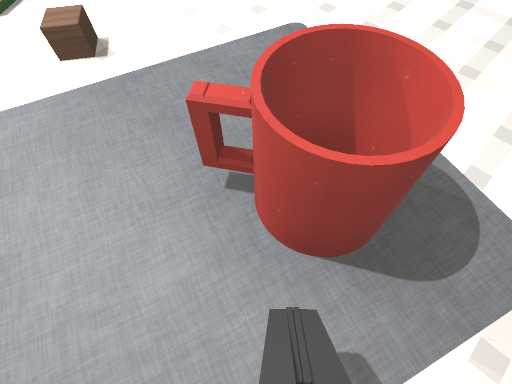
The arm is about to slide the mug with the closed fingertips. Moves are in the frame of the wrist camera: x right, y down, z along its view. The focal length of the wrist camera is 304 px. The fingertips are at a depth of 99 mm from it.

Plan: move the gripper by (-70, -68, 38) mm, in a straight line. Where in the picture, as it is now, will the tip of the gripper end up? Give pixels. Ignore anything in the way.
(126, 134)

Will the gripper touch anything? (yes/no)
no

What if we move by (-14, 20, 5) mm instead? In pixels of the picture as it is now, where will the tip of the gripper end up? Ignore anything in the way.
(249, 372)

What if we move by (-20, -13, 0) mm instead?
(229, 282)

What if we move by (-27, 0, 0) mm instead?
(209, 321)

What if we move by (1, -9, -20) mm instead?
(305, 317)

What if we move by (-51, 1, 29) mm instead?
(162, 294)

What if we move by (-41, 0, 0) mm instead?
(166, 321)

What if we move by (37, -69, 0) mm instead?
(405, 109)
